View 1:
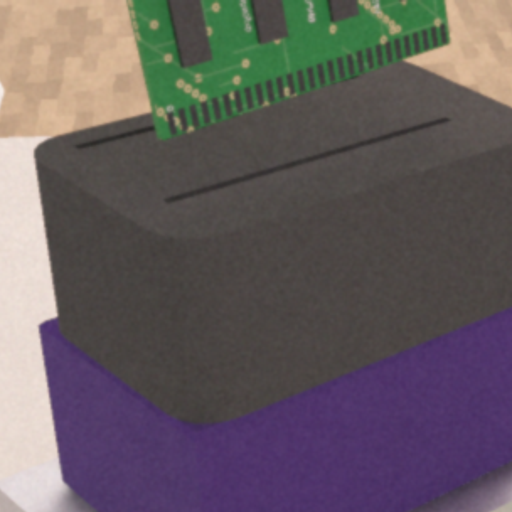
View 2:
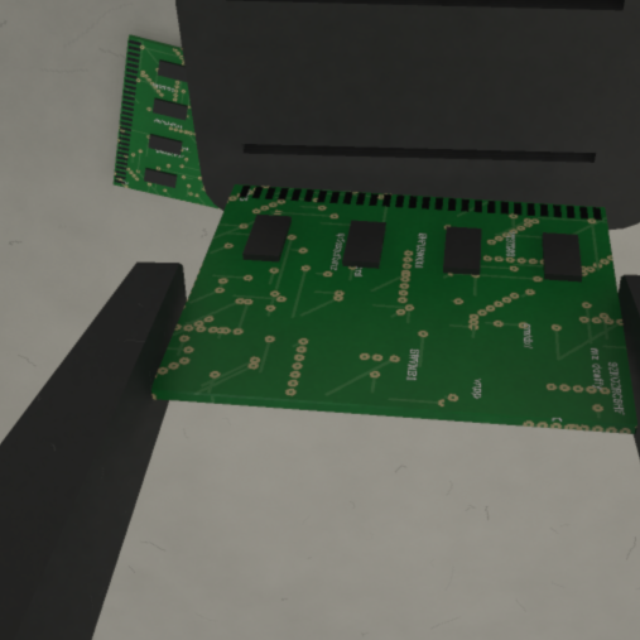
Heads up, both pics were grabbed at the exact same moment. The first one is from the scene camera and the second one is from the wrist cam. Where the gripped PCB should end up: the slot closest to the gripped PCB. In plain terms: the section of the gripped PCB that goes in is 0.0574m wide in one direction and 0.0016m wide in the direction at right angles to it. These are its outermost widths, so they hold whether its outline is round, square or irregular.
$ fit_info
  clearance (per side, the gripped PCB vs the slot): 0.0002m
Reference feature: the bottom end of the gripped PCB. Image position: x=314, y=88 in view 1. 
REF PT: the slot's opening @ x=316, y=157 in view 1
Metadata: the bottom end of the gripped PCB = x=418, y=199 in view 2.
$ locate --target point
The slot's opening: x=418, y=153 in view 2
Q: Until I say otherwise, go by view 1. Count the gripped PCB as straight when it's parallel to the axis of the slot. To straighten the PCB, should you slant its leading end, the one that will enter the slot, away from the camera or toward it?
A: away
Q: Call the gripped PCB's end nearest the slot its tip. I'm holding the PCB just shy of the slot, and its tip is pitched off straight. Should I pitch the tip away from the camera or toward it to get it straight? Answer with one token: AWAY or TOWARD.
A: AWAY
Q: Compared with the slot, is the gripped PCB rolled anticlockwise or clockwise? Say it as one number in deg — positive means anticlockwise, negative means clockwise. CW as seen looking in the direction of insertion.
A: 0
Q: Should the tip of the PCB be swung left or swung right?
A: It should be swung left.
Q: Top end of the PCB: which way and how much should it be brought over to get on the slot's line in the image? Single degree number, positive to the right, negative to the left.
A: 7°
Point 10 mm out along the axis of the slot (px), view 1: x=314, y=100
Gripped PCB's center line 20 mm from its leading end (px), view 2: x=408, y=273
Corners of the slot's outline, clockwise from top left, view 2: x=245, y=143, x=592, y=152, x=590, y=162, x=246, y=153
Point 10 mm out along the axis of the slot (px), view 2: x=418, y=190
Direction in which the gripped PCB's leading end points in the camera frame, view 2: [0.08, -0.62, 0.78]
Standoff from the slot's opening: 12.1 mm
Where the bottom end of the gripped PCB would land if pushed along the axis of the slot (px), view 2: x=418, y=153
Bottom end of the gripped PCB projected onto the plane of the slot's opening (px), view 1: x=317, y=157
